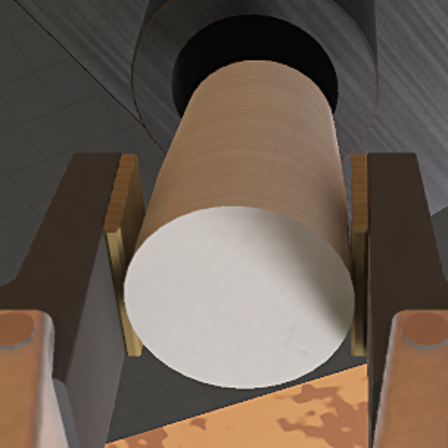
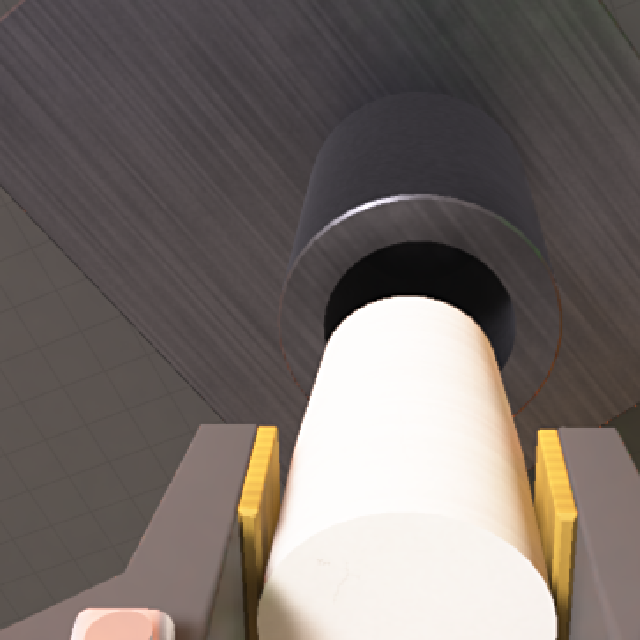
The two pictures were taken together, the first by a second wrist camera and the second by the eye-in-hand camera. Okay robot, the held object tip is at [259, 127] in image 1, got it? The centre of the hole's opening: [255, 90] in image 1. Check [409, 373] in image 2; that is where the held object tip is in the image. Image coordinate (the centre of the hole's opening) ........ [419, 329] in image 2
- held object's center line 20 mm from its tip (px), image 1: [250, 204]
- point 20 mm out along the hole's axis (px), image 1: [246, 165]
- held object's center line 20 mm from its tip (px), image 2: [407, 480]
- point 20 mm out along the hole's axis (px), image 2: [420, 414]
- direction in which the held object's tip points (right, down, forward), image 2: [0.04, -0.42, 0.90]
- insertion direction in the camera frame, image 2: [0.03, -0.38, 0.92]
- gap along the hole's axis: 10.7 mm
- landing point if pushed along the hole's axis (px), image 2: [409, 330]
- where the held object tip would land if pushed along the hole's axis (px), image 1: [263, 89]
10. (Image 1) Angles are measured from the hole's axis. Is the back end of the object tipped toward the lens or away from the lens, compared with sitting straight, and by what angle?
Toward the lens, 3°
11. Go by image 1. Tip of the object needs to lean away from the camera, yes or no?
No
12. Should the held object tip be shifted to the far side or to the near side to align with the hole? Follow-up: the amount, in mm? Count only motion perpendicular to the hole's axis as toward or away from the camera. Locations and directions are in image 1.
far side, 0.4 mm
